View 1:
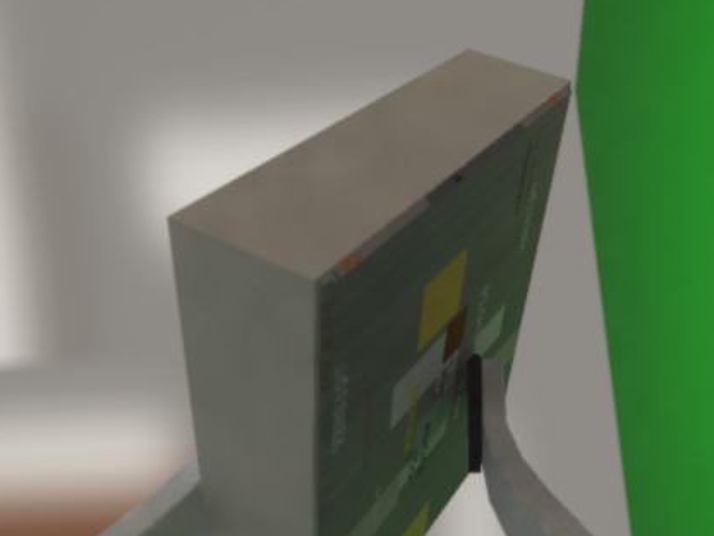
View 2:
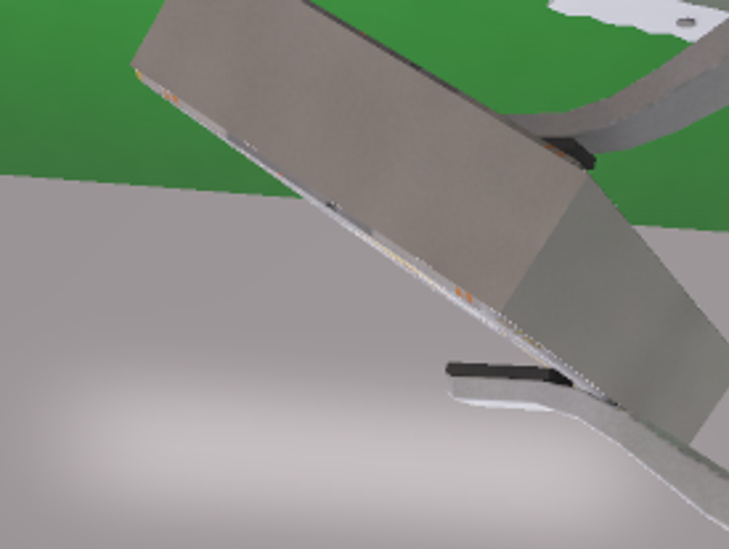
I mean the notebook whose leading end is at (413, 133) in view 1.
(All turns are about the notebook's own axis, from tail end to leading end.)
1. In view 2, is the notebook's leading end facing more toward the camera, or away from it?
toward
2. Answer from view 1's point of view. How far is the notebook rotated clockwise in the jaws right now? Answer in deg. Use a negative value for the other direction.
28
